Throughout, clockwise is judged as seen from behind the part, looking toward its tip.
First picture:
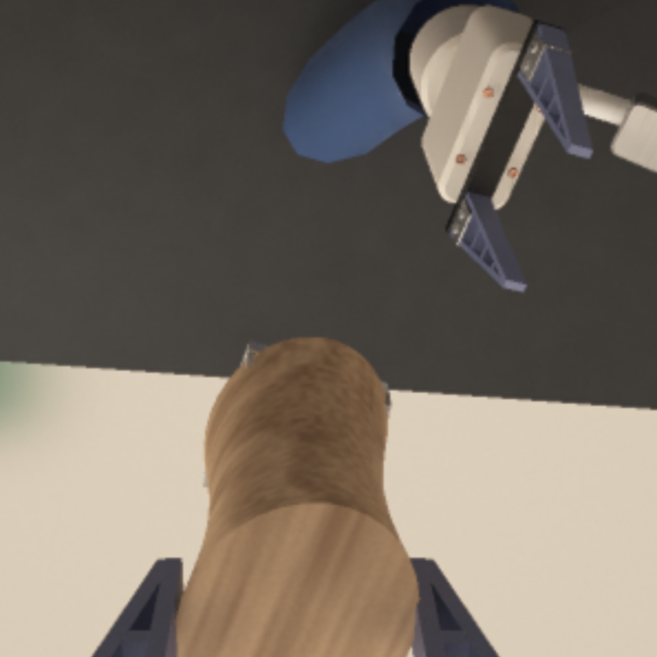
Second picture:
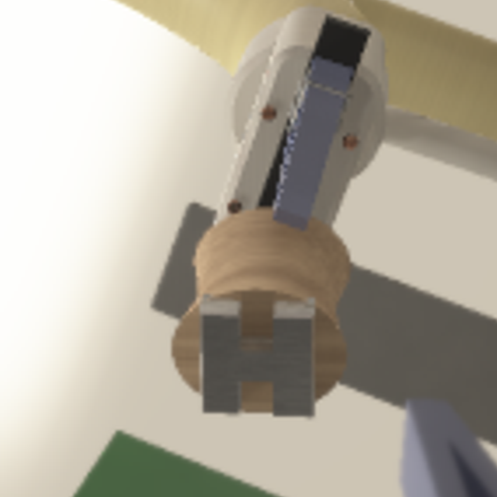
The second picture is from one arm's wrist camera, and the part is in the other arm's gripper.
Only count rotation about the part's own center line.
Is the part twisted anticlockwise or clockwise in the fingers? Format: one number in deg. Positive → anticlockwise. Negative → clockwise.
-19

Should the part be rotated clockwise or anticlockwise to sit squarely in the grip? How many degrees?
Anticlockwise, 19 degrees
